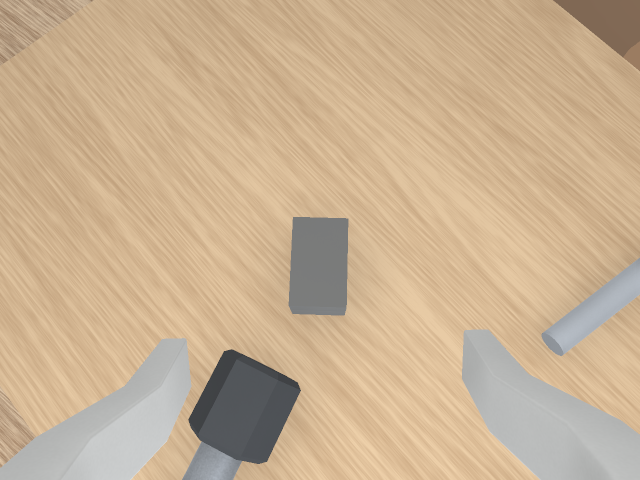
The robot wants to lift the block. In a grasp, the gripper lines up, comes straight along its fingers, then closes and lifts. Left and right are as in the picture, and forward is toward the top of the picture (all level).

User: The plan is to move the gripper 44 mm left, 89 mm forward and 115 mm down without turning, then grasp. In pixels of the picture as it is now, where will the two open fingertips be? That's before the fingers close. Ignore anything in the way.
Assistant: (174, 218) and (330, 214)

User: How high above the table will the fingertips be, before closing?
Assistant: 19 mm

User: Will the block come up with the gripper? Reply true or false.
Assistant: false

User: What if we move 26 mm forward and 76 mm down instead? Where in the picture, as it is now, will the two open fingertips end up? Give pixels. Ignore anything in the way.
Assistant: (231, 314) and (420, 308)

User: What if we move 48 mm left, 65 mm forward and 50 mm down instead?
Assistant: (123, 224) and (324, 218)

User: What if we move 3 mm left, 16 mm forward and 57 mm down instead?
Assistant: (216, 331) and (422, 325)

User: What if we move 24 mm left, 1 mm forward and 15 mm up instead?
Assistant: (103, 357) and (399, 349)

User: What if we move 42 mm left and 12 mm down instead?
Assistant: (83, 364) and (339, 357)

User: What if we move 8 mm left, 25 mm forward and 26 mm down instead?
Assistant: (188, 303) and (421, 296)

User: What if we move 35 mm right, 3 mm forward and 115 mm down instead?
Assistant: (304, 365) and (473, 360)

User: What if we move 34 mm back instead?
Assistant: (182, 469) and (470, 461)
